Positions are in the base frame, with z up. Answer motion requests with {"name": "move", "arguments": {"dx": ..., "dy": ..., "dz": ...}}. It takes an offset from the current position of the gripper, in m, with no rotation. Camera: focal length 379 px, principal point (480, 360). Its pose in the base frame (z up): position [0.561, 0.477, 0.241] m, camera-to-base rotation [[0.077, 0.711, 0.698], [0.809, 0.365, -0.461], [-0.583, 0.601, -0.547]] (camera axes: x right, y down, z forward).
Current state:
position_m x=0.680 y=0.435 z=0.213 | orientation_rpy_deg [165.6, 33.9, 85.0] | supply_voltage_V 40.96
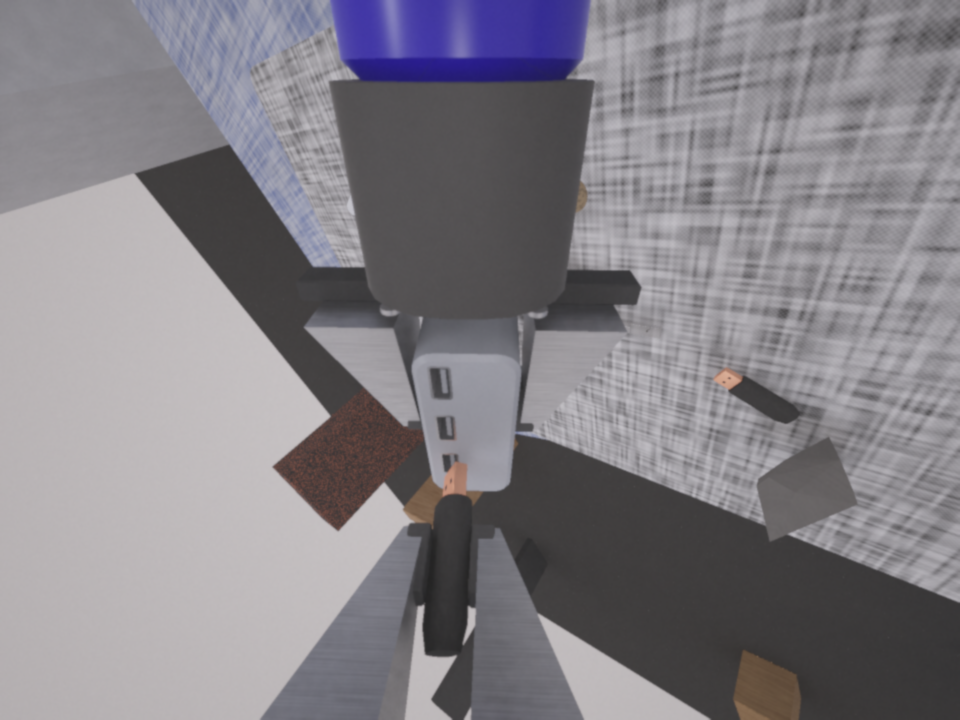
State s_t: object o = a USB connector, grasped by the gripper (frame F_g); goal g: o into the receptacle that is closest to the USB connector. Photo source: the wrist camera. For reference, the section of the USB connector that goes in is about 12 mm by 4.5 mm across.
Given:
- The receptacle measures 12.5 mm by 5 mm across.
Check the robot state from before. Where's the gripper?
x=0.680 y=0.435 z=0.213
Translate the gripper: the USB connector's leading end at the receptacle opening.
{"name": "move", "arguments": {"dx": 0.000, "dy": -0.003, "dz": -0.001}}
